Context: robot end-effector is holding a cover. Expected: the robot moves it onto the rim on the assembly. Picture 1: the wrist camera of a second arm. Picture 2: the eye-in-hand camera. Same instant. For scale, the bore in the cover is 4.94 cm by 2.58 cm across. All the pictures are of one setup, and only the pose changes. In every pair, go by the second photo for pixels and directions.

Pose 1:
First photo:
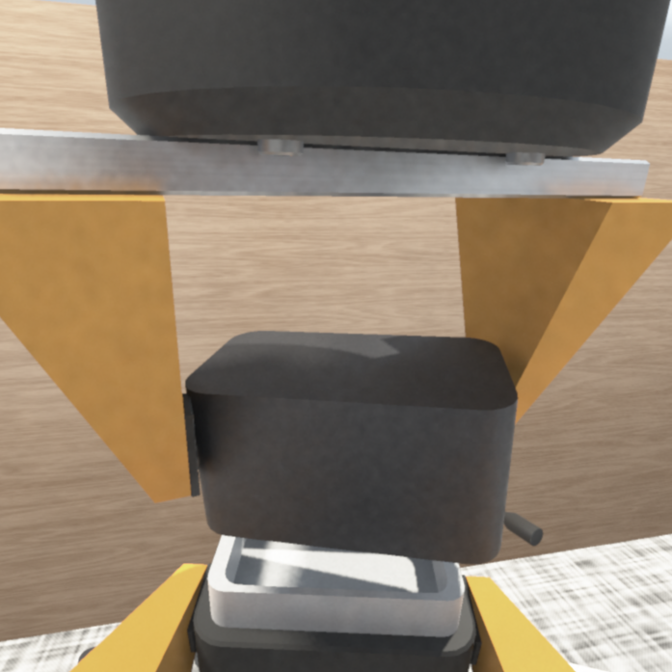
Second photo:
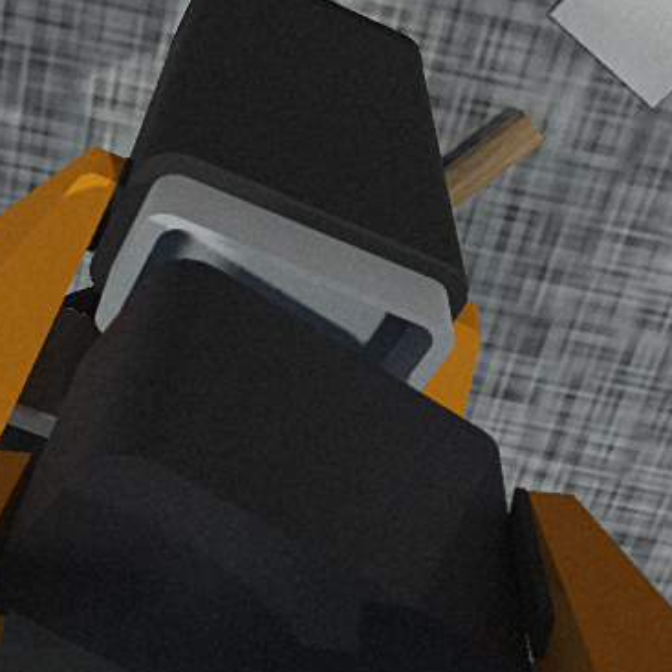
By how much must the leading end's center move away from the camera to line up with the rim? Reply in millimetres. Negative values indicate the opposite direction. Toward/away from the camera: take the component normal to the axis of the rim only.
-1.4

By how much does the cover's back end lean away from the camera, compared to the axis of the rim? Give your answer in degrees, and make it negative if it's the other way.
-1

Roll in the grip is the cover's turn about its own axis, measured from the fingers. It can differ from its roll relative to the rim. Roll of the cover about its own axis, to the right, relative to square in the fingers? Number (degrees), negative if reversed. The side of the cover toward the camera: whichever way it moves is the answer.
+32
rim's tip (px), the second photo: (273, 331)

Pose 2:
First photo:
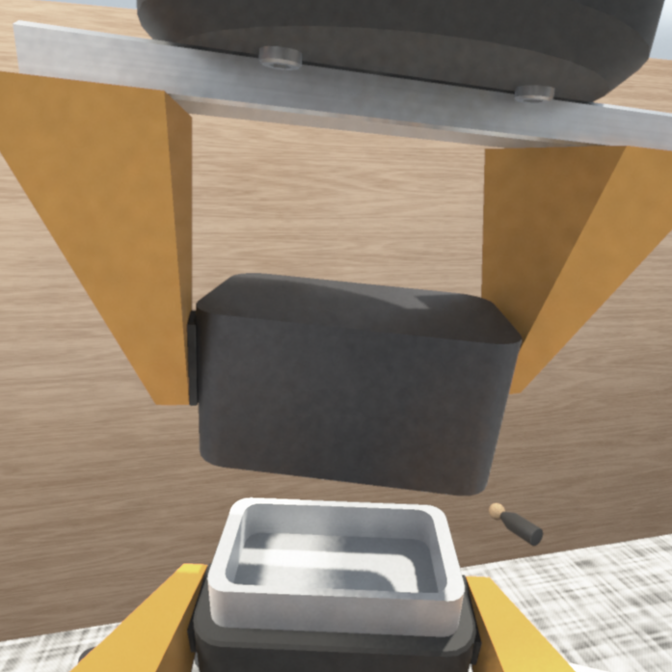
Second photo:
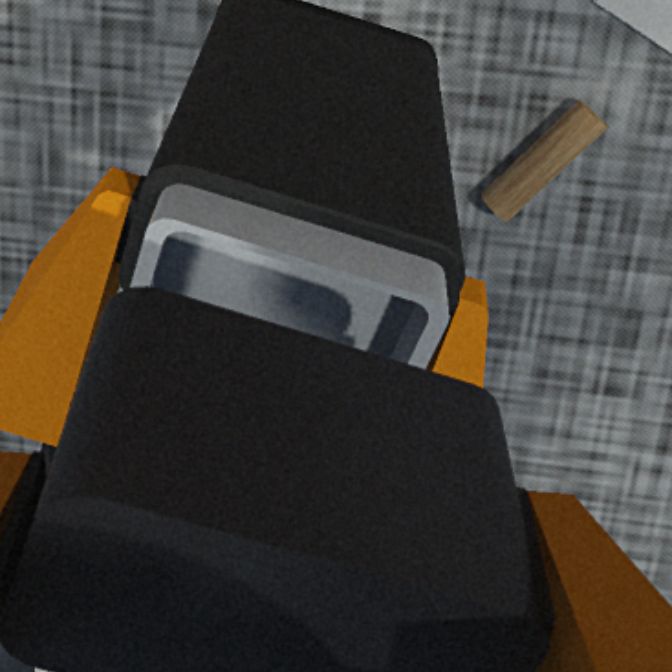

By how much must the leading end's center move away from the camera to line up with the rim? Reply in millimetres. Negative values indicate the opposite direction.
+5.2

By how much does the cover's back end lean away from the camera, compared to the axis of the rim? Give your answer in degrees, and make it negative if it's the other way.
+1

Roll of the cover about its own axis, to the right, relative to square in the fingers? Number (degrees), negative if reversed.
+17
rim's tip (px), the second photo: (281, 319)

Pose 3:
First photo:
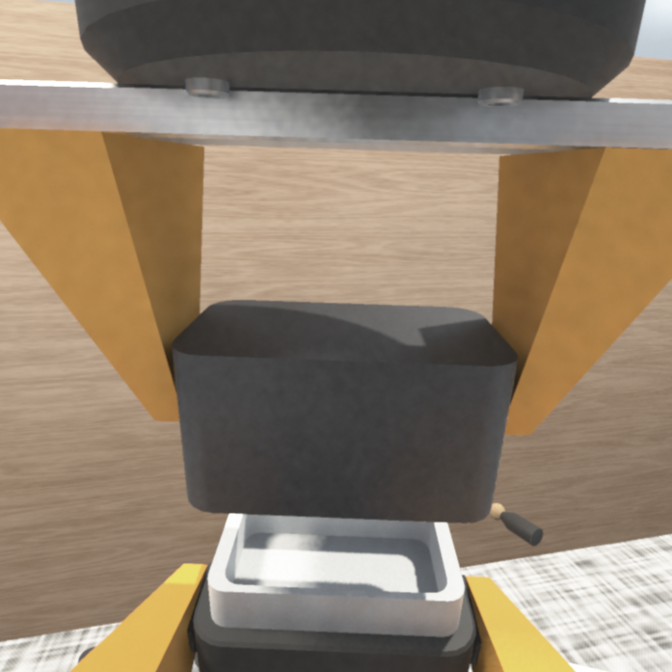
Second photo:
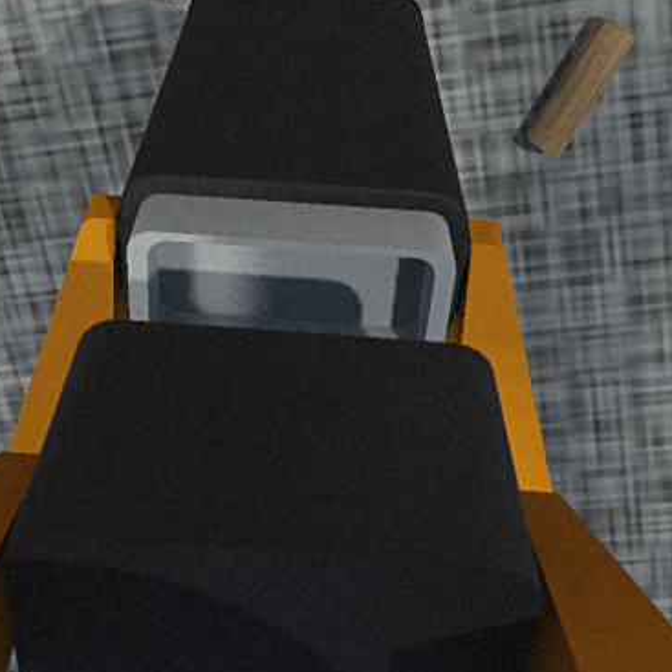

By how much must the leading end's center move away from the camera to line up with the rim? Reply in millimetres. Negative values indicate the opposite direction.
0.0

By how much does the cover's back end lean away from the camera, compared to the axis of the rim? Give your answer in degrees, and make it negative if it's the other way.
0

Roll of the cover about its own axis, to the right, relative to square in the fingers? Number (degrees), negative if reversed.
0
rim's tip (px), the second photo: (287, 306)

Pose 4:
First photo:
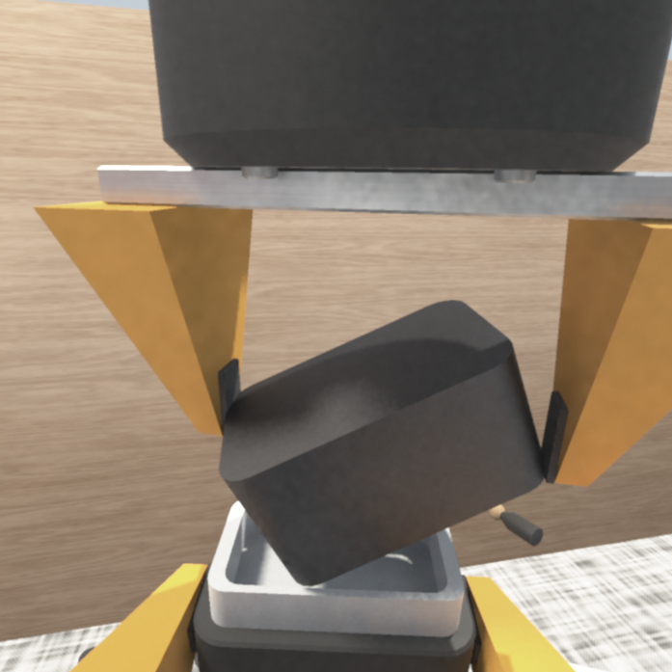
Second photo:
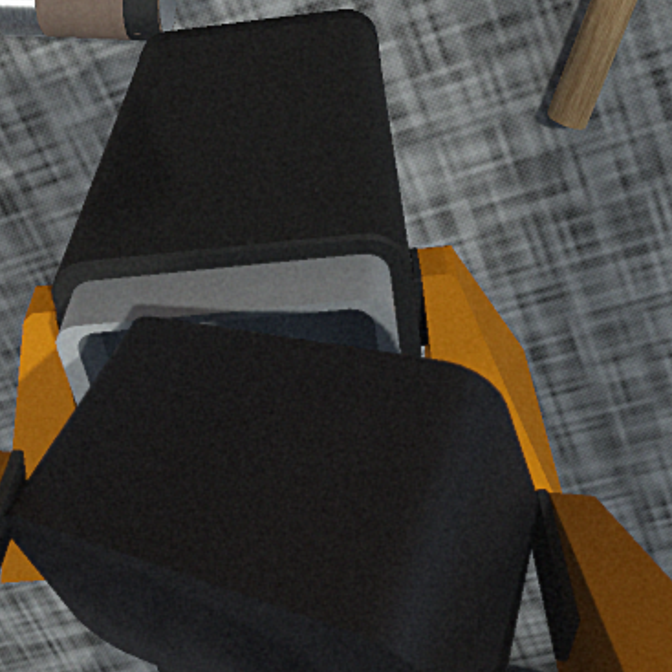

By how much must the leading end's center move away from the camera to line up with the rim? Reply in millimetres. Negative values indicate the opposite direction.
+7.6

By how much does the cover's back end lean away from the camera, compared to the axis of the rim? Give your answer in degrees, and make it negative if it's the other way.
+12

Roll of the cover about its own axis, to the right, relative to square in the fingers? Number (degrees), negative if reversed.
-23
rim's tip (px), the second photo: (233, 377)

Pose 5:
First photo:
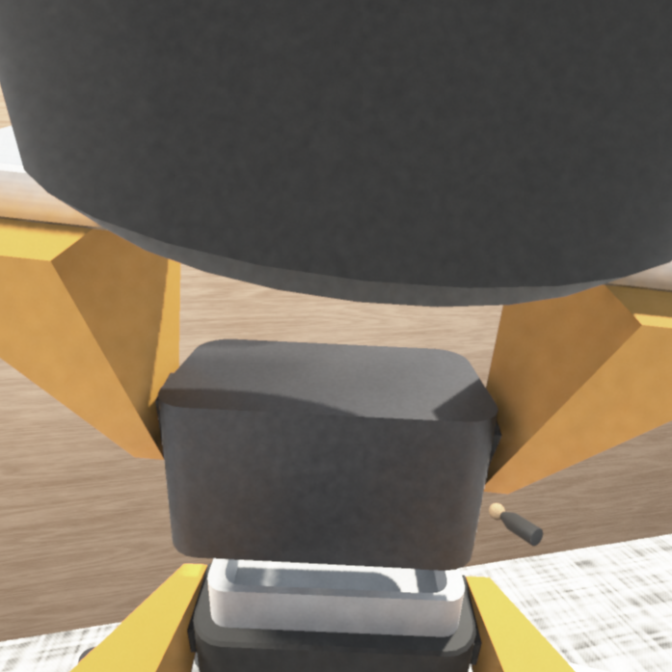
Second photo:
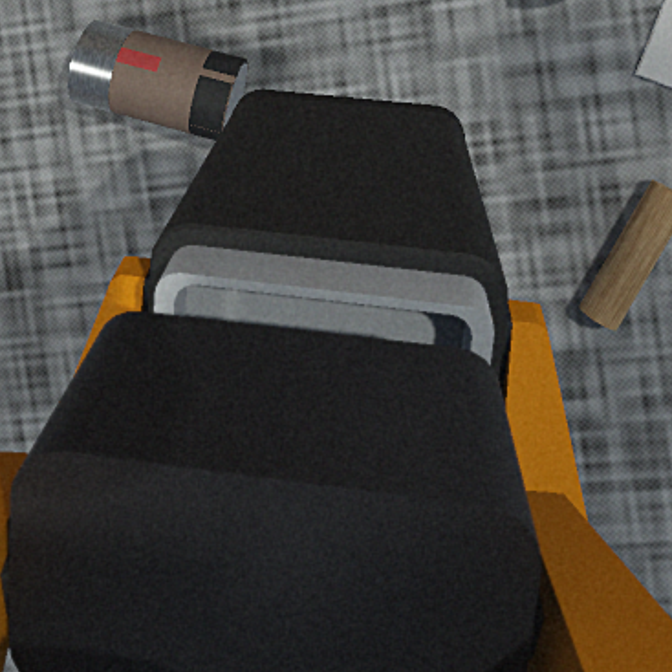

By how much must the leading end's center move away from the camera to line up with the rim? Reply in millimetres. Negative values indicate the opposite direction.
-2.1

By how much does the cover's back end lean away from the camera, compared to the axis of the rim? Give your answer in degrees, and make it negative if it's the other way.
-1

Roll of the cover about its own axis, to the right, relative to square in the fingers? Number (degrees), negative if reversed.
+1
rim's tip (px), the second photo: (316, 368)
